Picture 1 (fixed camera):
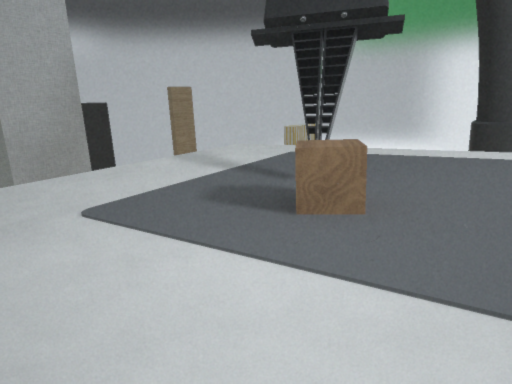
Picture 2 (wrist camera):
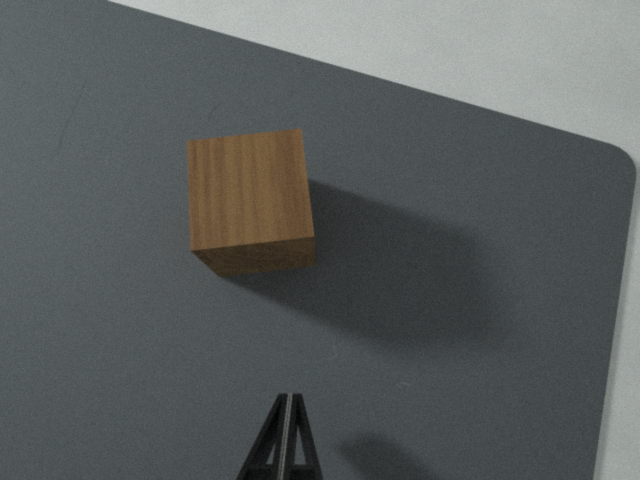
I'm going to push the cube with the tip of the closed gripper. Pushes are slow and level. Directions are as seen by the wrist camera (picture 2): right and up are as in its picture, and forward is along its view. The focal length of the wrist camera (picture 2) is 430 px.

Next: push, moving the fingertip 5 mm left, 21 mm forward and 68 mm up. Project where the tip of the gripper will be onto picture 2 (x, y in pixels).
(280, 201)

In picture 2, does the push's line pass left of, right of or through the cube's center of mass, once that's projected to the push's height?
Right of it

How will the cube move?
It slides, and turns counterclockwise by about 25° (seen from above).

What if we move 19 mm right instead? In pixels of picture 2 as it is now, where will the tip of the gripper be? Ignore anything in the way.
(350, 407)
